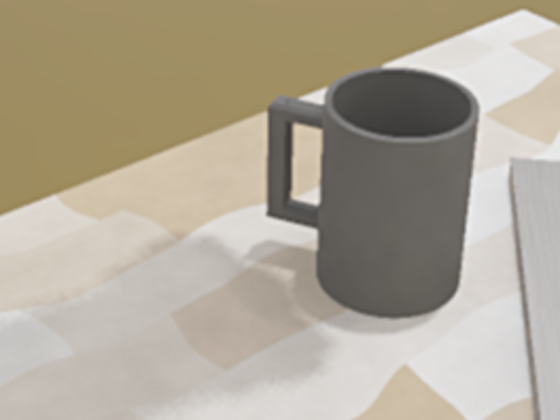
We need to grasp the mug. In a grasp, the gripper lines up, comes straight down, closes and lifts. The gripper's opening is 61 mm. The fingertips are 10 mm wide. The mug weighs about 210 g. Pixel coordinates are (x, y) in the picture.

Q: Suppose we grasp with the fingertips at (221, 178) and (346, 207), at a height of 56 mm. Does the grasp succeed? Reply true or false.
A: false
